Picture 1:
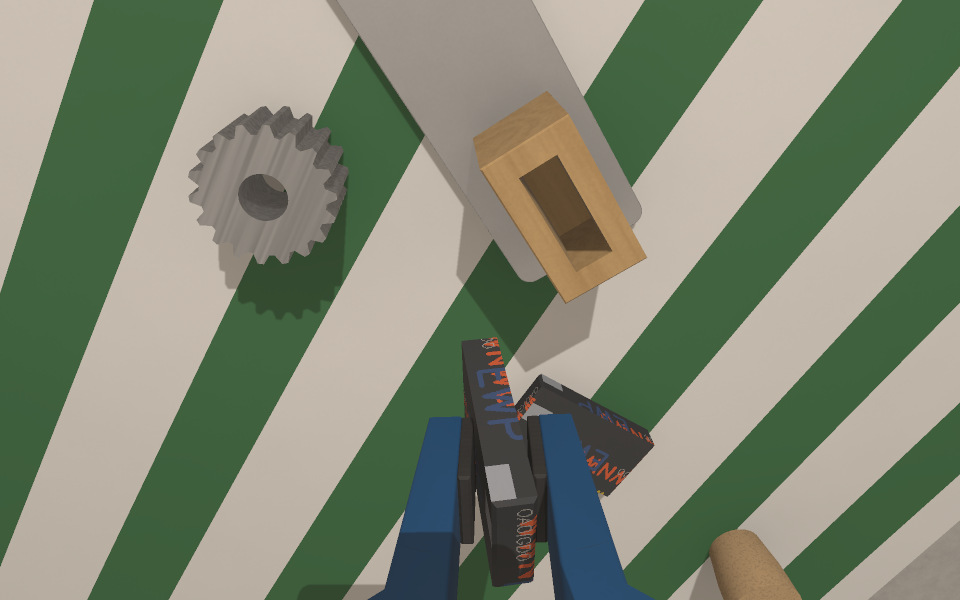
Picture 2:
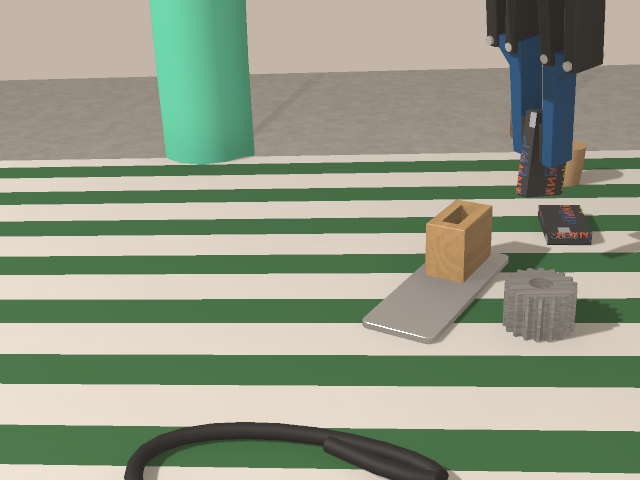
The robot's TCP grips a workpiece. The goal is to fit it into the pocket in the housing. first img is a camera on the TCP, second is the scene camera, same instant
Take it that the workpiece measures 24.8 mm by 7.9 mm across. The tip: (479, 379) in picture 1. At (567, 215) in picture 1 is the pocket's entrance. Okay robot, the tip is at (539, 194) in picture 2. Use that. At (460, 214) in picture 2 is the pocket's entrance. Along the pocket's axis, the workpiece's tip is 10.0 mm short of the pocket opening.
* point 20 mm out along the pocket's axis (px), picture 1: (585, 249)

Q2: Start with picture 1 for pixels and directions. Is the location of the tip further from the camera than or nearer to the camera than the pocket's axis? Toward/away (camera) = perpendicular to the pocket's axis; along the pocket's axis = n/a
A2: further

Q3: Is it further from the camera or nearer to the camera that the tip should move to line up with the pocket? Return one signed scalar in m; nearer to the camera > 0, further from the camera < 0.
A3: 0.0294

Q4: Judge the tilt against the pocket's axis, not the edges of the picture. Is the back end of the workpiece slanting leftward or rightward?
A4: It slants rightward.
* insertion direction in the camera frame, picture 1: [-0.06, -0.45, 0.89]

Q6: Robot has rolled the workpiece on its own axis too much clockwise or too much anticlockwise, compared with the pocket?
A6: clockwise

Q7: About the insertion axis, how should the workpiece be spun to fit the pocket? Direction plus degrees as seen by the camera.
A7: CCW 30°
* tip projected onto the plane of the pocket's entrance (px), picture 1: (477, 356)
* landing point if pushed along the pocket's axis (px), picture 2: (537, 212)
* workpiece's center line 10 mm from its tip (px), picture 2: (541, 176)
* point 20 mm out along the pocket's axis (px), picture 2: (460, 178)
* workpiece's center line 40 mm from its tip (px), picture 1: (510, 525)

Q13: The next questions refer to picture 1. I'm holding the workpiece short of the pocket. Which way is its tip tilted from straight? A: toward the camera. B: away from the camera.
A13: A

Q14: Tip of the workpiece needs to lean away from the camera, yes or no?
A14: Yes

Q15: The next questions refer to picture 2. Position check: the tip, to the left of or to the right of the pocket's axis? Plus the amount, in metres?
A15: right, 0.0404 m

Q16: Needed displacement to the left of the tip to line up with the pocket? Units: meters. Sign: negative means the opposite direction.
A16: 0.0404
